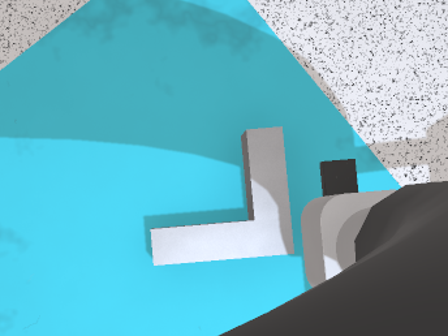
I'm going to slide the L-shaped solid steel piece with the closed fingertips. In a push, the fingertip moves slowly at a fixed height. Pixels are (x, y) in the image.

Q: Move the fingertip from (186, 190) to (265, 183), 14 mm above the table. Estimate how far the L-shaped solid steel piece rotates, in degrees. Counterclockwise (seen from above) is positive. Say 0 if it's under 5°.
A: -10
